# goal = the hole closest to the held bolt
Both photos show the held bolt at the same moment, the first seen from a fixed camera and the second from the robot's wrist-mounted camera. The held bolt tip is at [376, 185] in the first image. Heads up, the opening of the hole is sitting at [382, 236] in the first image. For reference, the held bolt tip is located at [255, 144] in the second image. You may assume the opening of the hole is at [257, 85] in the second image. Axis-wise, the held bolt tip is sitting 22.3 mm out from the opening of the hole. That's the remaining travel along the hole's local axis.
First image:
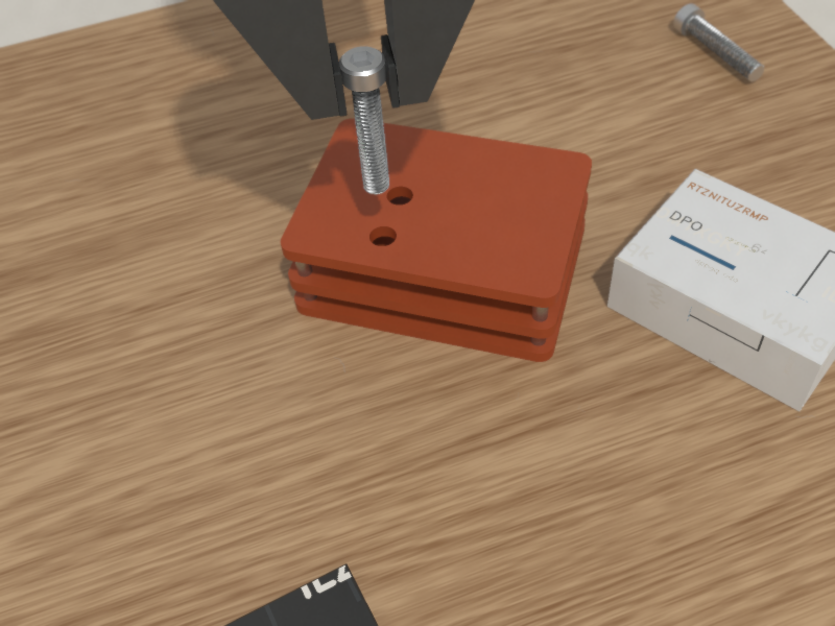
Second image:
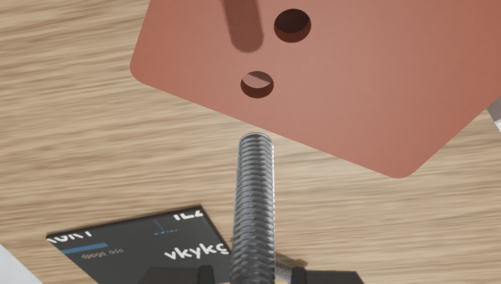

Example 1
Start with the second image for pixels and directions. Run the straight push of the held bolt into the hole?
Yes. It's lined up and straight, so guide it straight in.
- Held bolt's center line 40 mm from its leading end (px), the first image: [364, 79]
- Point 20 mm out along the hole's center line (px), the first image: [377, 191]
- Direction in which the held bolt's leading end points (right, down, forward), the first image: [0.05, 0.62, 0.79]
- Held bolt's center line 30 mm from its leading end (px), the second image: [252, 264]
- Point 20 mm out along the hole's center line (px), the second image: [255, 137]
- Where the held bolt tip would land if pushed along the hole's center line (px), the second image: [257, 85]
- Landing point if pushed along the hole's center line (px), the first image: [382, 236]
